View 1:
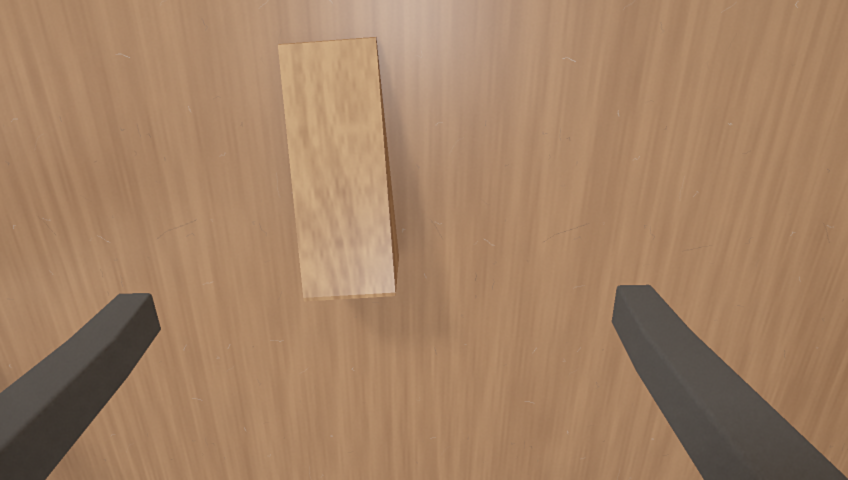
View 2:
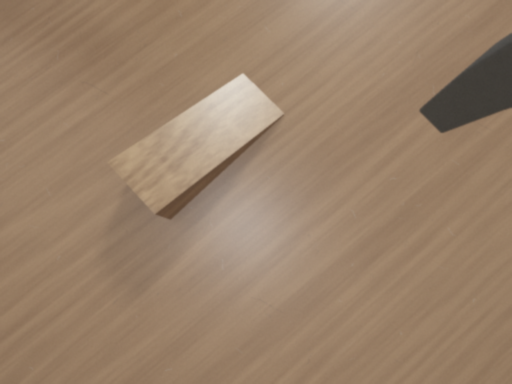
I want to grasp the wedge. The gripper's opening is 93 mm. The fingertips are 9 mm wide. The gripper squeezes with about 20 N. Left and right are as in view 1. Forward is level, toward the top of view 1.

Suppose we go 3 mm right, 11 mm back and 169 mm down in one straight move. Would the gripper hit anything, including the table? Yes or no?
Yes
